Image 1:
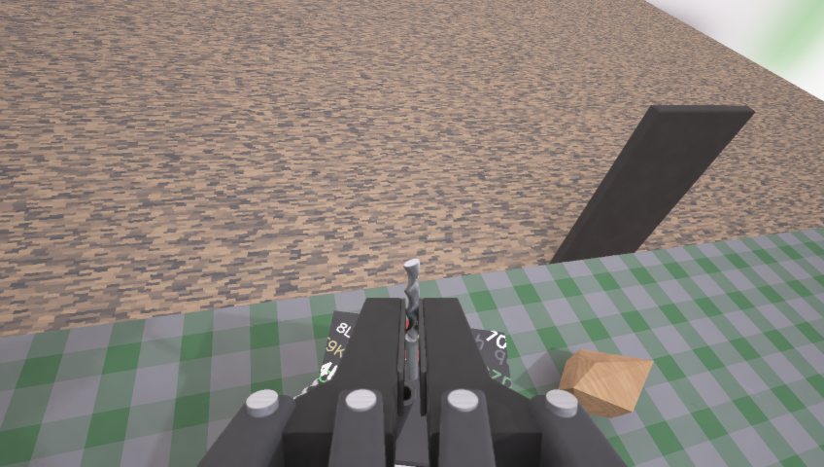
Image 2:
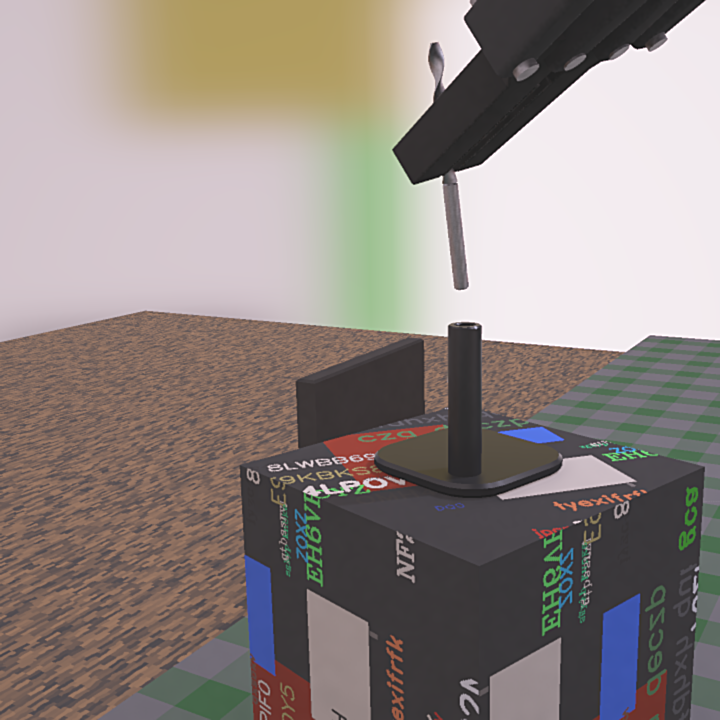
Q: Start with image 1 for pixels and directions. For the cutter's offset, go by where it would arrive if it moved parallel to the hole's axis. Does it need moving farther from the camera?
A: No.
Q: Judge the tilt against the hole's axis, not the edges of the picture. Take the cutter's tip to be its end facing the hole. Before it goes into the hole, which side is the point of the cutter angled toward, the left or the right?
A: It's angled toward the right.
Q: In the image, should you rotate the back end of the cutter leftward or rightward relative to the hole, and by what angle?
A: Rightward, 9°
